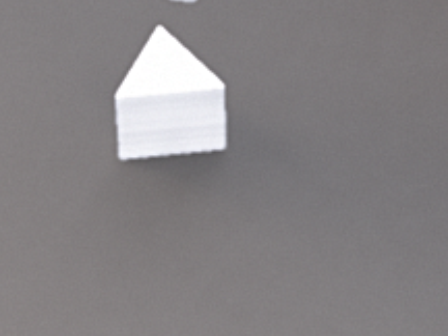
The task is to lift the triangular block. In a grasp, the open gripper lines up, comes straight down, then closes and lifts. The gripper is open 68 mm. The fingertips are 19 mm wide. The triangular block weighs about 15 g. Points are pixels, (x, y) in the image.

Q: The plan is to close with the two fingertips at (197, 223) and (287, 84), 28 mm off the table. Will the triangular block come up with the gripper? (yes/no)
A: no
